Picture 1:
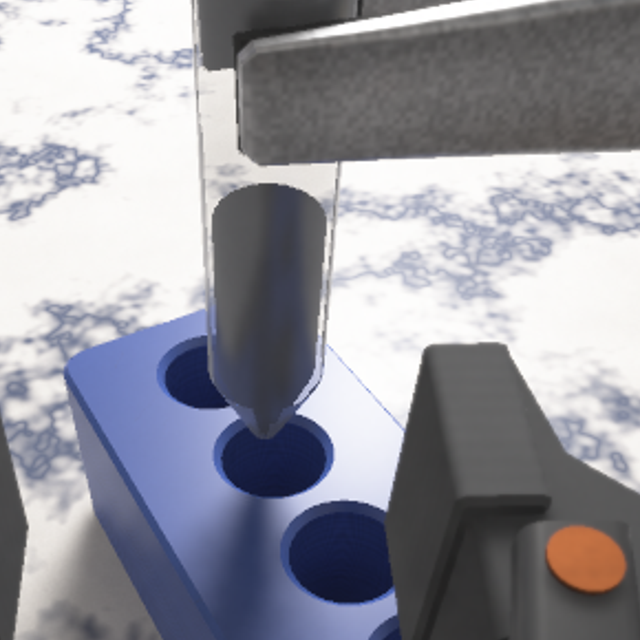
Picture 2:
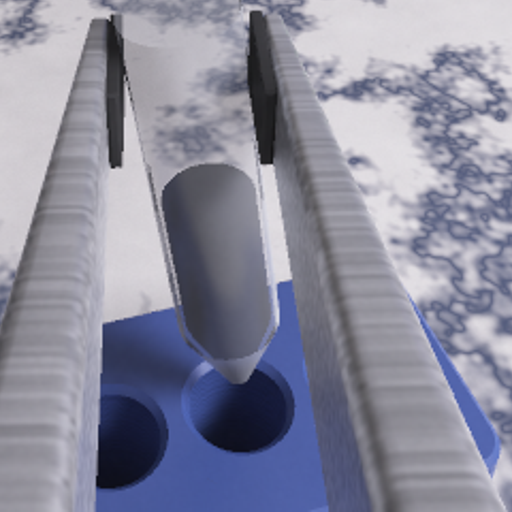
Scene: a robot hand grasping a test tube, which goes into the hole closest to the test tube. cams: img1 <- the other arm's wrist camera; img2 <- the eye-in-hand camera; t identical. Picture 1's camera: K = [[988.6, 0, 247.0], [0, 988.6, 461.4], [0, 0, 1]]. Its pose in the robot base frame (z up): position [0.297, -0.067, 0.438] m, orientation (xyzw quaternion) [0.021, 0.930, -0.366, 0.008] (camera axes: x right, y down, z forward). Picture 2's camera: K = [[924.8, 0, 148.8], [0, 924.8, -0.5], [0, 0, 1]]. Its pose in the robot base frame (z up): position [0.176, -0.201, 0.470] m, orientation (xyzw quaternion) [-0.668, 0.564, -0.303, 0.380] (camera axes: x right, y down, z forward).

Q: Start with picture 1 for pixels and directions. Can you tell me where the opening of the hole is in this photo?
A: (273, 452)
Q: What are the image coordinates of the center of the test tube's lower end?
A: (264, 428)
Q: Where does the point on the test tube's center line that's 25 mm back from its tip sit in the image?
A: (266, 334)
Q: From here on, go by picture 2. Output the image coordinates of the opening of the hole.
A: (237, 401)
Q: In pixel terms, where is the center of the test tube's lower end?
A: (237, 373)
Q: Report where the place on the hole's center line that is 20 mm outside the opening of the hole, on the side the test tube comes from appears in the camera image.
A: (240, 336)
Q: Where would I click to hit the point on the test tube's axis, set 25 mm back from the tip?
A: (223, 288)
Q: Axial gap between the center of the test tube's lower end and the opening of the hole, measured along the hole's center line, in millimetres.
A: 6.8 mm
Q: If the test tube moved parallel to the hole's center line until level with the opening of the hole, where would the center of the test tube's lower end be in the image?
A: (237, 394)
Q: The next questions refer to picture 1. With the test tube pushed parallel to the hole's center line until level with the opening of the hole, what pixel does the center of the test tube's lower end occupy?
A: (265, 454)
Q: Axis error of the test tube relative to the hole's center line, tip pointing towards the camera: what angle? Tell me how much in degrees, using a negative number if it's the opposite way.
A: -7
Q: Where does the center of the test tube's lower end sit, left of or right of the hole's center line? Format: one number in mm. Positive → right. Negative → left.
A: -1.5
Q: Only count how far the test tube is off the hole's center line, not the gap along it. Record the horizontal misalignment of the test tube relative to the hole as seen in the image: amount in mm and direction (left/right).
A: 1.5 mm left
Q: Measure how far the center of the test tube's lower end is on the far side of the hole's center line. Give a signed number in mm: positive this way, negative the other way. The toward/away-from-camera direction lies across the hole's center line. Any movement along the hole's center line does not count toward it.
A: -0.4
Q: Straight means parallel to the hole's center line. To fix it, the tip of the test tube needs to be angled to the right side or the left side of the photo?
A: It needs to be angled to the right side.
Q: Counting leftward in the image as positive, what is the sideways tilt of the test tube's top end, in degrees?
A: -2°
